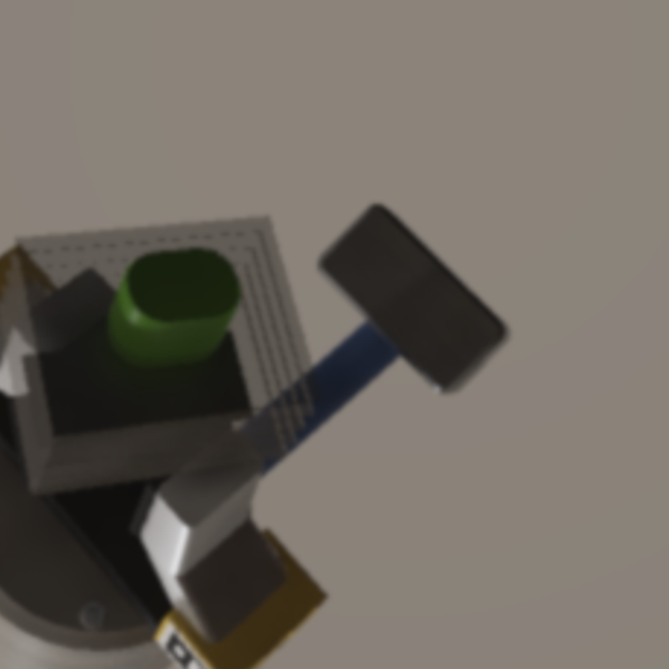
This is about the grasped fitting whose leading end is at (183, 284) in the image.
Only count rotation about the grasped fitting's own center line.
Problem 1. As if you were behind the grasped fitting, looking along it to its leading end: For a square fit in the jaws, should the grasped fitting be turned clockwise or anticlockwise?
clockwise

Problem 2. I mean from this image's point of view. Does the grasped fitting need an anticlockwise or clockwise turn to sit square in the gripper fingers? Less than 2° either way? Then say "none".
anticlockwise

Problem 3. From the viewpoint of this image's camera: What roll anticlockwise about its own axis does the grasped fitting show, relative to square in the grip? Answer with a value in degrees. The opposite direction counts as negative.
-29.4
